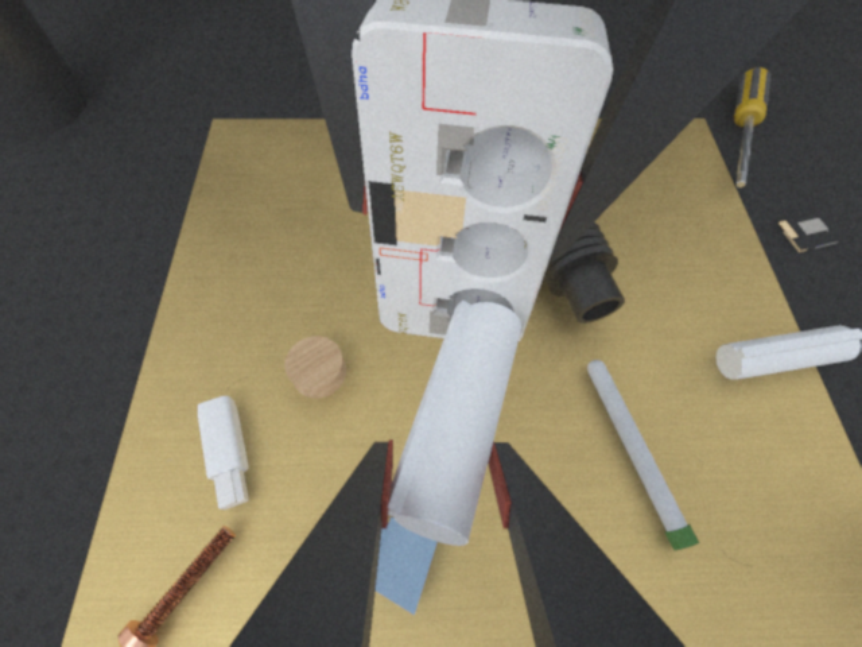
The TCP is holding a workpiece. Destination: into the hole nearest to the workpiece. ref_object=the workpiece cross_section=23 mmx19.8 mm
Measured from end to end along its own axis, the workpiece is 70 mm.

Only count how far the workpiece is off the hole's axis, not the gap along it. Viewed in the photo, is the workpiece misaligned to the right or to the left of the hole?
Right
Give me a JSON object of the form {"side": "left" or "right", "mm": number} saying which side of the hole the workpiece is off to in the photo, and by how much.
{"side": "right", "mm": 5.2}
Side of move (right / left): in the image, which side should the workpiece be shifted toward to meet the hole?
Left
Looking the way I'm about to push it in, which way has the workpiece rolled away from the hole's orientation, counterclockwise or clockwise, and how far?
Clockwise, 22°.
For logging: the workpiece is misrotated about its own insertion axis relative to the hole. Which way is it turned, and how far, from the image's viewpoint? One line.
clockwise 22 degrees
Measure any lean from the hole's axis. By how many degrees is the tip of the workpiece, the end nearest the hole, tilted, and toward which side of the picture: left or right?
10° to the right
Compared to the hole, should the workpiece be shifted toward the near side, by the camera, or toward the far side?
Toward the near side, 1.3 mm.
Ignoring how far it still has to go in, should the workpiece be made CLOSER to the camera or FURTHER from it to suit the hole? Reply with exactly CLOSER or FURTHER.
CLOSER
